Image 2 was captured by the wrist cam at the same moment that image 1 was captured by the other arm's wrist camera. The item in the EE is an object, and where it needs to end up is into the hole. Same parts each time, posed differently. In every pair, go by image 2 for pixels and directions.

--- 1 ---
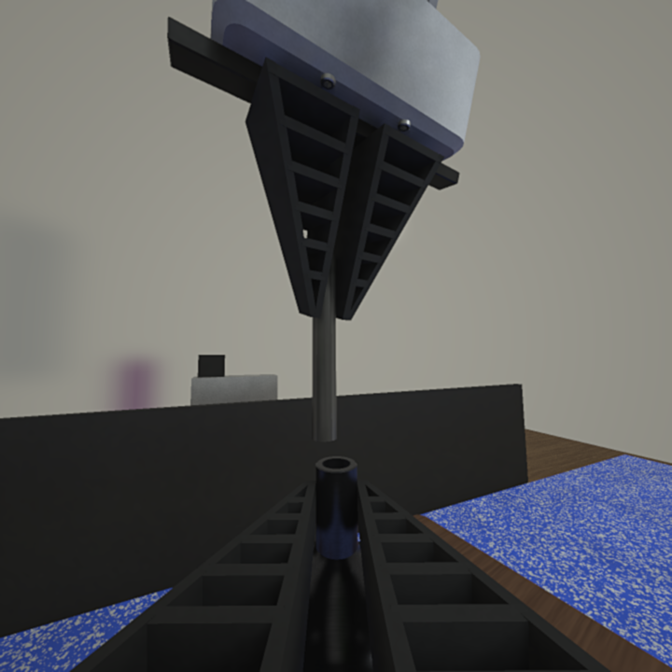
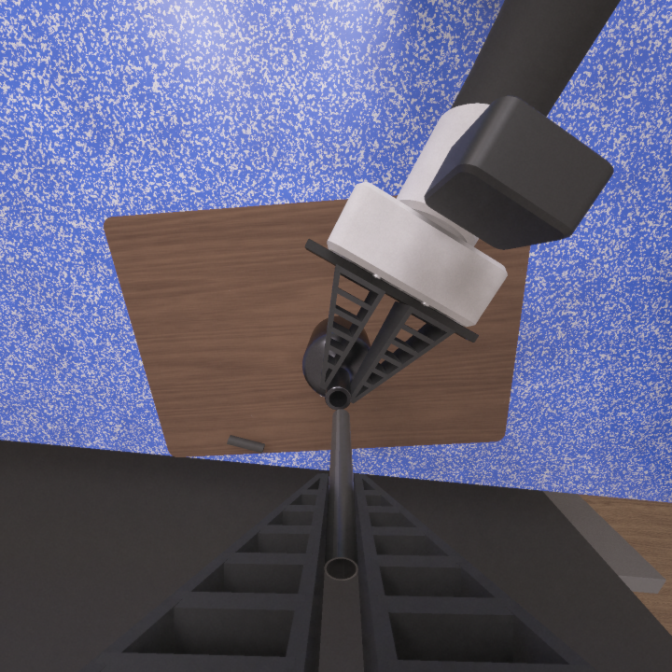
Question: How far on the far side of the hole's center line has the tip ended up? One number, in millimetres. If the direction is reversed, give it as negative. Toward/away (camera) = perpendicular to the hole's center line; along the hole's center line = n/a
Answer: 7.3
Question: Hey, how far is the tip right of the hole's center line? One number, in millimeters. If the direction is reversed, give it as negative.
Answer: 2.0
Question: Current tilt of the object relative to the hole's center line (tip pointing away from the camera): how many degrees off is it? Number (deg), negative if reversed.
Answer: 0
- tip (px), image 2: (341, 416)
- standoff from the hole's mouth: 8.7 mm

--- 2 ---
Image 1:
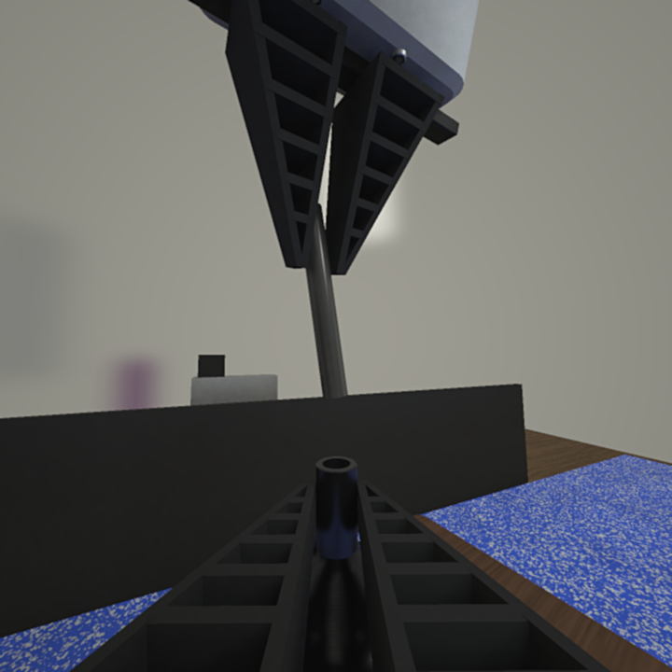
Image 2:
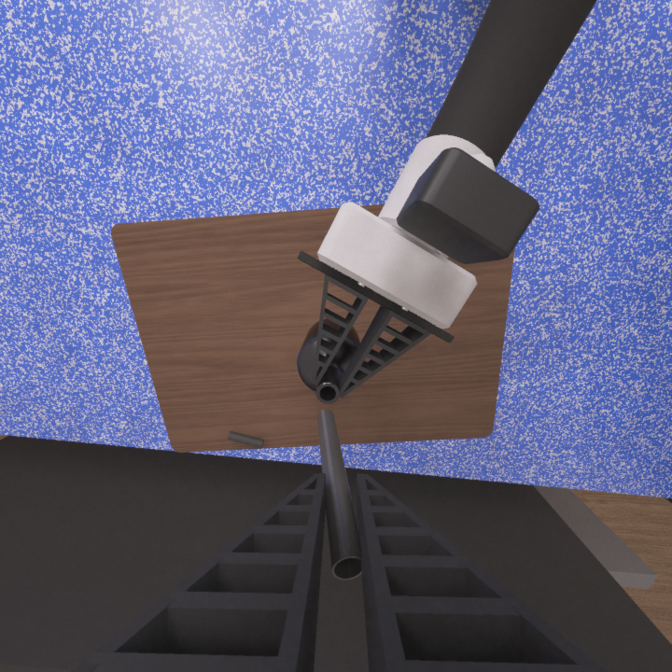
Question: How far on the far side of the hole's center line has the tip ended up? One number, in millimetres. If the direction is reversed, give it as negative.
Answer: 0.5
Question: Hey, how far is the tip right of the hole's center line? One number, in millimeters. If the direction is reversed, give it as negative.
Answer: 0.1
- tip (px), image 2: (325, 416)
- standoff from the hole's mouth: 27.6 mm

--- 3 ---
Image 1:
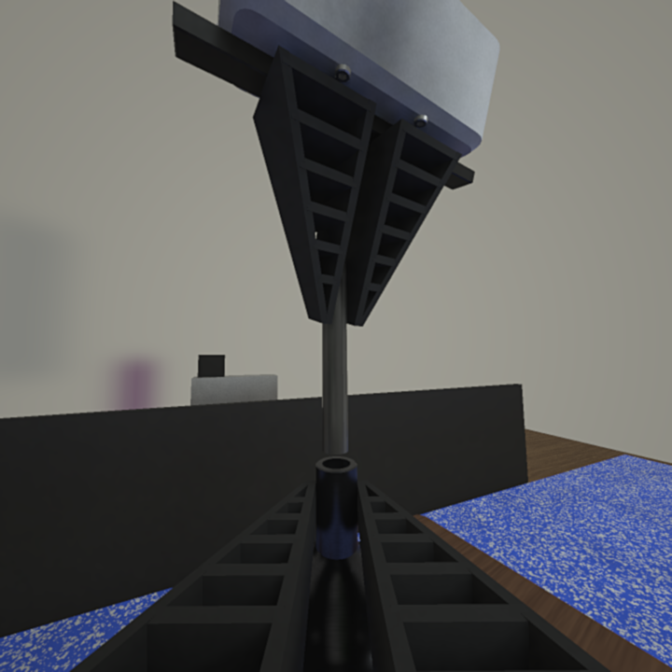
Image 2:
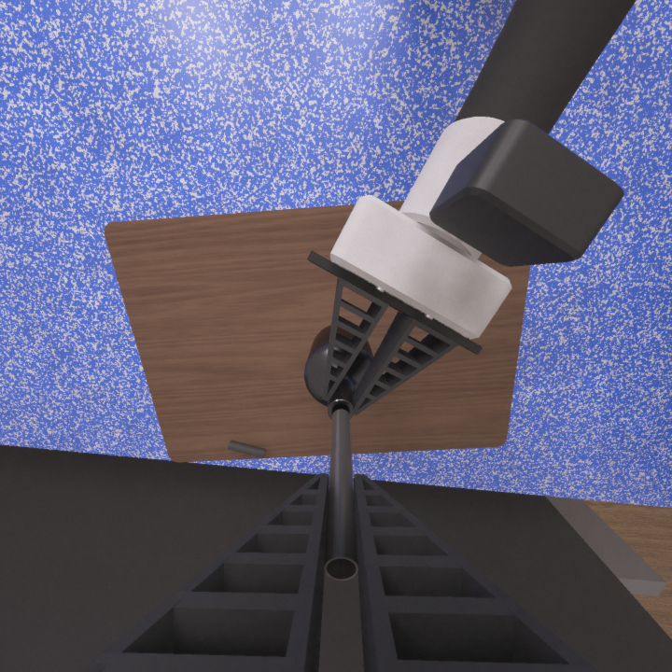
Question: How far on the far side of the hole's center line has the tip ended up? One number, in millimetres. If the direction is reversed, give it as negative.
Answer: 0.4
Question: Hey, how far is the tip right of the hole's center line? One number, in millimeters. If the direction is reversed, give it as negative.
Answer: 0.2
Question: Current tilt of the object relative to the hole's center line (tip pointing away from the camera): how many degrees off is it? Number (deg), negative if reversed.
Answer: 0
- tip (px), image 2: (341, 416)
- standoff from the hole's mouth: 5.2 mm

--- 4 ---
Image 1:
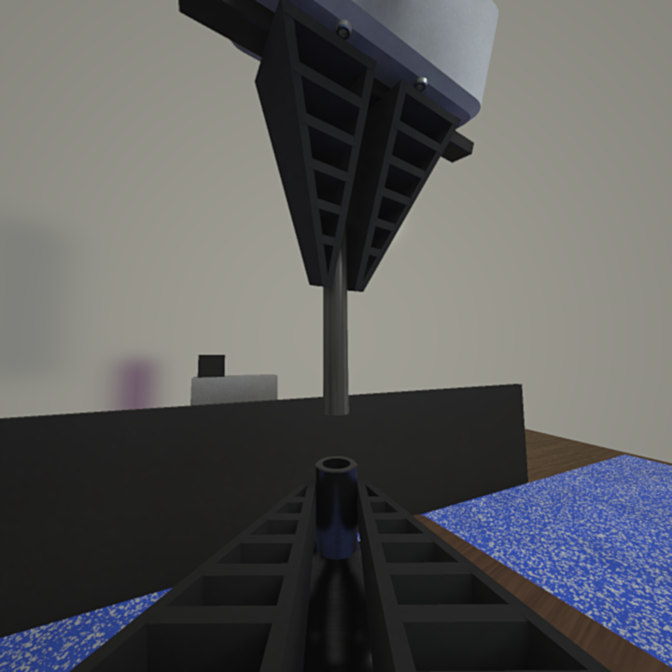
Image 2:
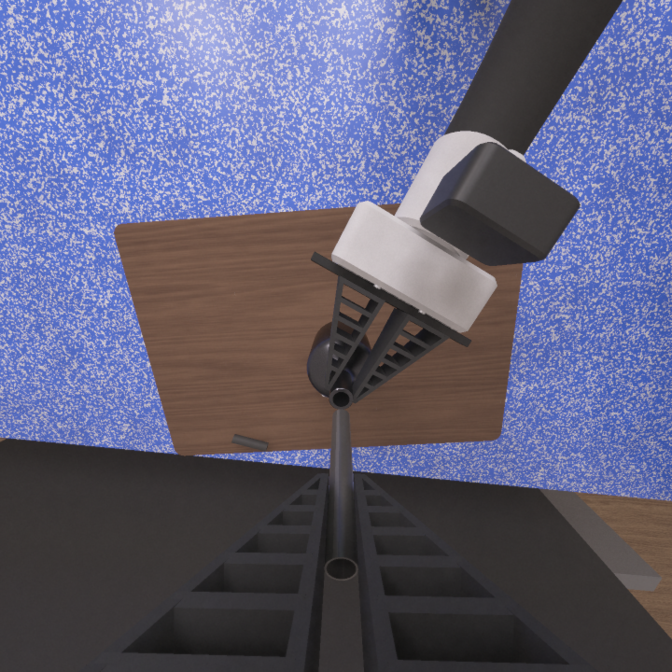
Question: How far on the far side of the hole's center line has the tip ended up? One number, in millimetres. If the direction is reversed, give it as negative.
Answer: 0.0
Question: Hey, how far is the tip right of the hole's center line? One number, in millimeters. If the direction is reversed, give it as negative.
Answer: 0.0
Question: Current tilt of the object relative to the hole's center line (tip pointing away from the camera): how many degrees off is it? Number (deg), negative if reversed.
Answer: 0
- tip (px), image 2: (341, 416)
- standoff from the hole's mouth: 20.4 mm

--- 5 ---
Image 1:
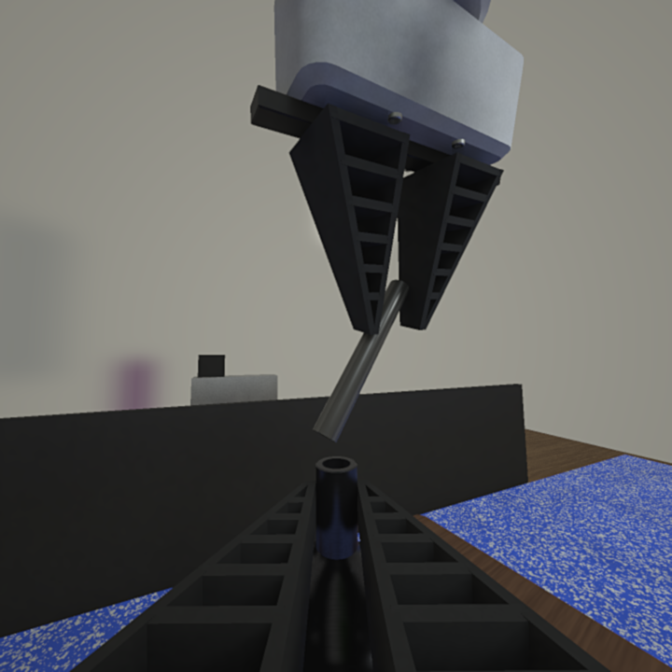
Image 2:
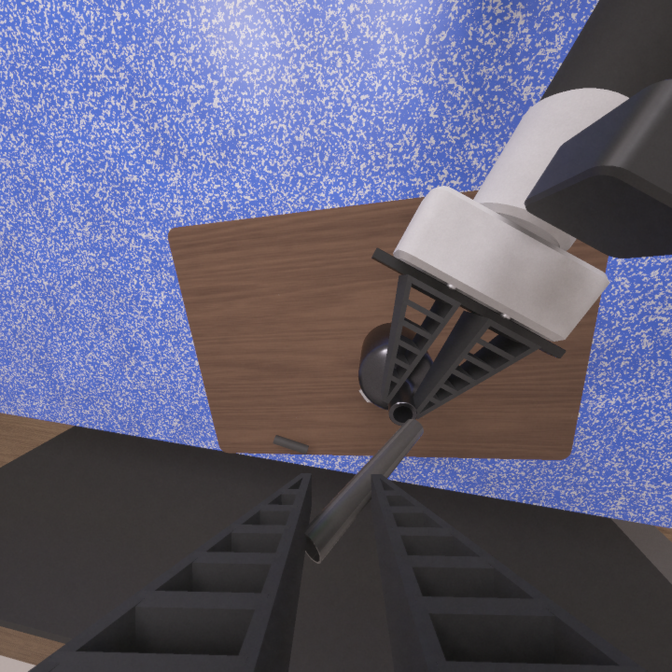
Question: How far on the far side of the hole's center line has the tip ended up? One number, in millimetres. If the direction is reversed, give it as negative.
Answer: 1.6
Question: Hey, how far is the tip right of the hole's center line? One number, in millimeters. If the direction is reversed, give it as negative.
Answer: 5.1
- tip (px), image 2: (414, 427)
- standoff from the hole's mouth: 11.6 mm

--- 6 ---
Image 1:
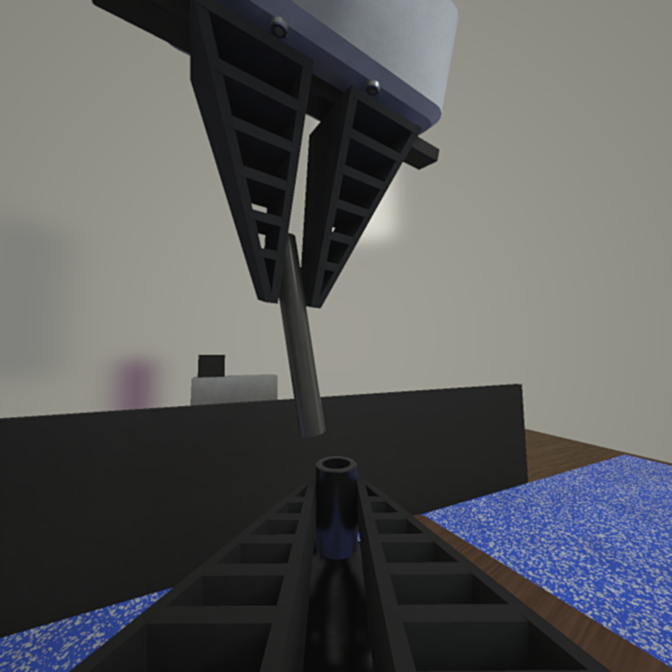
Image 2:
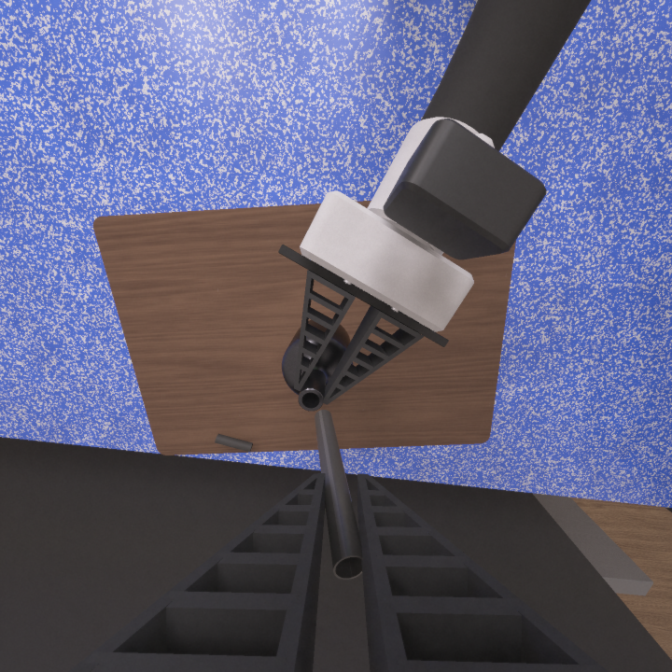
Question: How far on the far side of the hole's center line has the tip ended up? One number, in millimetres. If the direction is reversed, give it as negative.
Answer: 2.6
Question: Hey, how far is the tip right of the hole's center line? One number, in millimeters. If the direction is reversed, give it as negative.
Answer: 9.6
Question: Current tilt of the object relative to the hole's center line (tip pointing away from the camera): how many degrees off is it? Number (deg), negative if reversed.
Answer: 2
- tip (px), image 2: (323, 417)
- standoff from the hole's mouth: 12.8 mm
